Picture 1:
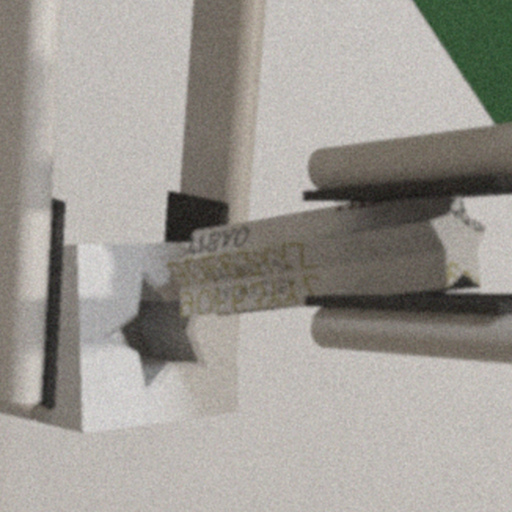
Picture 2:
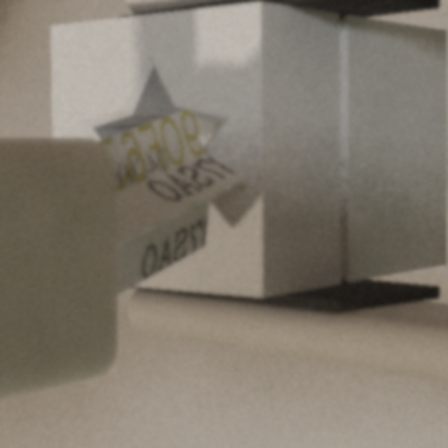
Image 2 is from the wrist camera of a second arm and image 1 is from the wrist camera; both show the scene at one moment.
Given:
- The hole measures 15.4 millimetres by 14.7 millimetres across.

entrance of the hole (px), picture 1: (162, 332)
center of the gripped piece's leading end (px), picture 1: (197, 278)
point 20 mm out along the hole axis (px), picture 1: (249, 340)
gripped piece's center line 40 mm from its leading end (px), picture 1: (453, 242)
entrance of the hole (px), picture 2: (149, 151)
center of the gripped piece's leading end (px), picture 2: (178, 177)
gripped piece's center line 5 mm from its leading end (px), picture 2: (148, 190)
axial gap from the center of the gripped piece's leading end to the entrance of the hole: 5.7 mm
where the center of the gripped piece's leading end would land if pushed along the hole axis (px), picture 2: (215, 175)
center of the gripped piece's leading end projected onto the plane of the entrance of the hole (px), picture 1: (174, 277)
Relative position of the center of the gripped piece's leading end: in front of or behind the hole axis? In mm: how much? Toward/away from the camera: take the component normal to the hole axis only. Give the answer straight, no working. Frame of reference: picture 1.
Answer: behind, 1.6 mm
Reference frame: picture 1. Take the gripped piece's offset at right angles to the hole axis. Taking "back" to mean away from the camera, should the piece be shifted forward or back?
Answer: forward
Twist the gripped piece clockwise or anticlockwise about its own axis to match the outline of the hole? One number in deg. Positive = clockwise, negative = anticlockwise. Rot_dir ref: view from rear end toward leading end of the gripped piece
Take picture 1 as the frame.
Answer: -19
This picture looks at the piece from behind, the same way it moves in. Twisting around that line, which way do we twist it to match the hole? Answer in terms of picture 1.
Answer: Counterclockwise.
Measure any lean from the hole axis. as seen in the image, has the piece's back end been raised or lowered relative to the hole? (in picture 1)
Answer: it's been raised.
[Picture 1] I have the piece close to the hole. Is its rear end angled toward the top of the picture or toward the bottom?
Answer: Top
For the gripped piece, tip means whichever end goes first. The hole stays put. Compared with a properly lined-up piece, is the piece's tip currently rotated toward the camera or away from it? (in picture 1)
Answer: The tip is rotated 11° toward the camera.
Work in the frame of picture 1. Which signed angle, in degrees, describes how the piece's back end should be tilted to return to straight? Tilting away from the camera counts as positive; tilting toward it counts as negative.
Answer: -11°
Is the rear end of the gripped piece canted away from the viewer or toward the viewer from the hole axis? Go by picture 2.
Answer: toward
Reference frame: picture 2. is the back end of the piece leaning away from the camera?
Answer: no
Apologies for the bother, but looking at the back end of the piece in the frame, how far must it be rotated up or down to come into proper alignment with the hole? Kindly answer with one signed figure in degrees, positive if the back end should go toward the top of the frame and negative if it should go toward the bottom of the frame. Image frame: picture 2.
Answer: +12°
